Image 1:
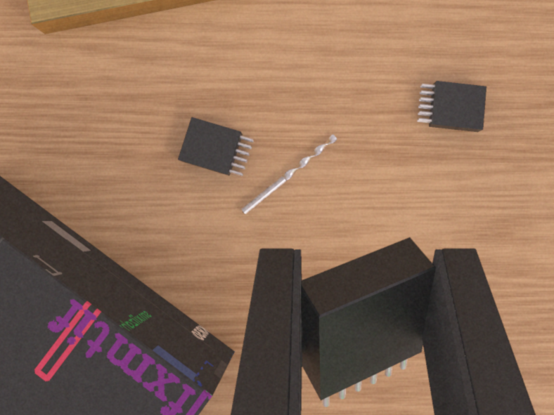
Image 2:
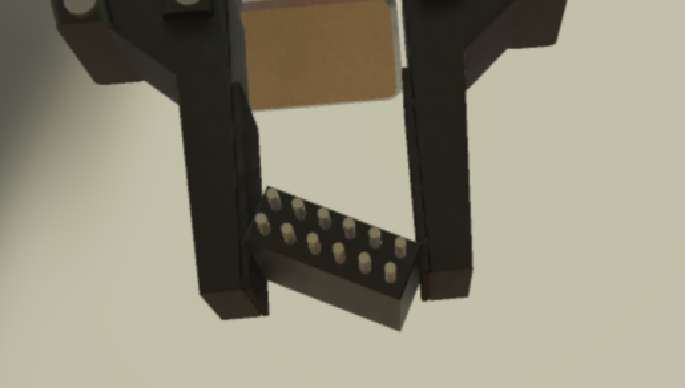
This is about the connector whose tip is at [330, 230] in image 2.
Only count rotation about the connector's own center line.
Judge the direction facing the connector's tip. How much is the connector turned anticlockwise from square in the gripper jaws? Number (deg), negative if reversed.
-26
